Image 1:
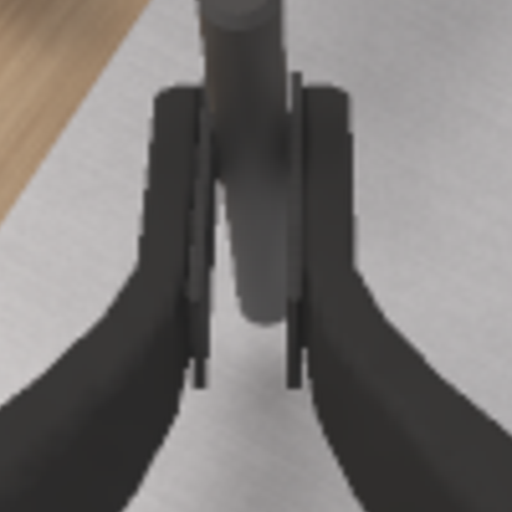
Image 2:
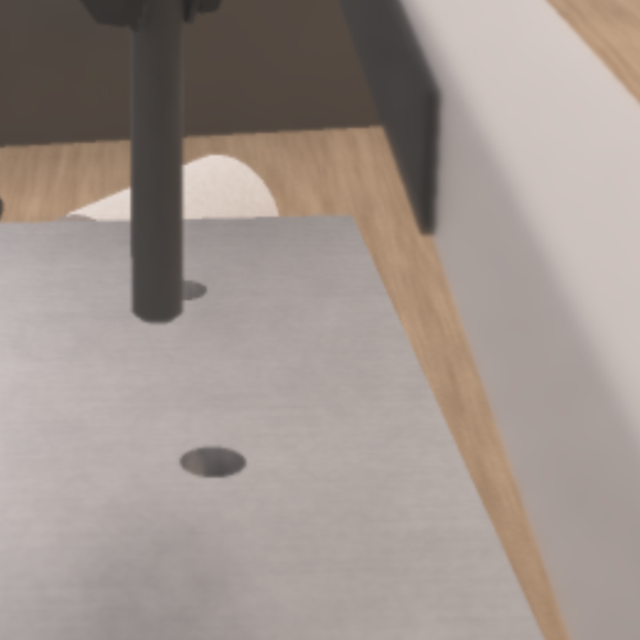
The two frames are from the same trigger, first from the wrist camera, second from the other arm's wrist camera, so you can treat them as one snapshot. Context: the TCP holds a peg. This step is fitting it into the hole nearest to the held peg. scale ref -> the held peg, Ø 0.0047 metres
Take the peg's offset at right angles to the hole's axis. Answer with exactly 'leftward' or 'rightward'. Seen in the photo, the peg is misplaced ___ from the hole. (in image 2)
leftward

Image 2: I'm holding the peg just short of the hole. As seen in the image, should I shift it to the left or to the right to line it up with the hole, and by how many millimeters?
To the right, 4.8 mm

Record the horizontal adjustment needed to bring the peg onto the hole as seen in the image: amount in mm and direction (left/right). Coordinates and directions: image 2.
4.8 mm right

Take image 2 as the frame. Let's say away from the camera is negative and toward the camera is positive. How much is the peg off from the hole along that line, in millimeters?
-7.2 mm

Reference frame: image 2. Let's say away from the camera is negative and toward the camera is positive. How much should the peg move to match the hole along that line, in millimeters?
+7.2 mm

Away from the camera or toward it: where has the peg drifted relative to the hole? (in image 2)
Away from it
